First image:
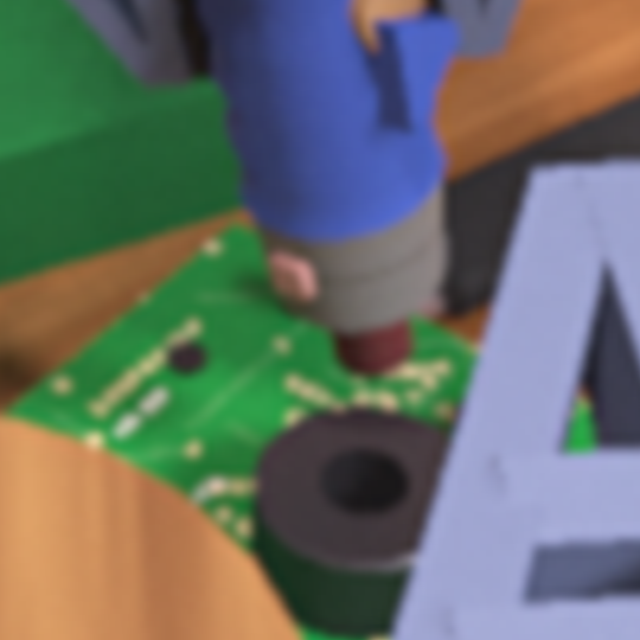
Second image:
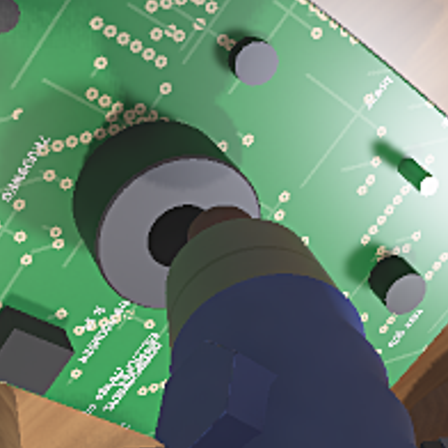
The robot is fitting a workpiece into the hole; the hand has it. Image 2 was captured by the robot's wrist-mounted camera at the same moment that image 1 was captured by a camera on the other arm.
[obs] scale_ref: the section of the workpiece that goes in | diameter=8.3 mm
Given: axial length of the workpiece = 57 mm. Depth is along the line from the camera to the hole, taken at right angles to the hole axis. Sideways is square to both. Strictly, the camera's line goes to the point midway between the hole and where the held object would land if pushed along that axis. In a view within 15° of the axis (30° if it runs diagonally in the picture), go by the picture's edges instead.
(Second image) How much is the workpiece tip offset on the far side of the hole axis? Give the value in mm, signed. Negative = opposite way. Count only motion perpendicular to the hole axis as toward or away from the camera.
-5.5
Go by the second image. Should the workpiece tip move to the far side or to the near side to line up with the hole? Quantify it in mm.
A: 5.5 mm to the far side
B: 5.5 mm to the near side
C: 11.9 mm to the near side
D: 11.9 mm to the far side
A
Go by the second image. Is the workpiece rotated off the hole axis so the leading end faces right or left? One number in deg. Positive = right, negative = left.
8.8
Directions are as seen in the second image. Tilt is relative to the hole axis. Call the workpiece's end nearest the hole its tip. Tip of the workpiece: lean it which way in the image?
Left
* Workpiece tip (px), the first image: [374, 351]
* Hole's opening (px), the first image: [364, 481]
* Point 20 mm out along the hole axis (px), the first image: [375, 340]
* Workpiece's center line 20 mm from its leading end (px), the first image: [346, 202]
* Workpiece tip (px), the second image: [221, 234]
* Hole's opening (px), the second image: [181, 236]
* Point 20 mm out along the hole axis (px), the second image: [241, 322]
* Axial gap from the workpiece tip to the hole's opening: 11.8 mm
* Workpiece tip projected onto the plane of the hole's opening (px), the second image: [186, 189]
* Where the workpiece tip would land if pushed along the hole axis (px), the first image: [368, 433]
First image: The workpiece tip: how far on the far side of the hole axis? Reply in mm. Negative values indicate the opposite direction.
6.9
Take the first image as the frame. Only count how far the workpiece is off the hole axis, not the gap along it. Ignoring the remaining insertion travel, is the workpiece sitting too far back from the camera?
Yes.
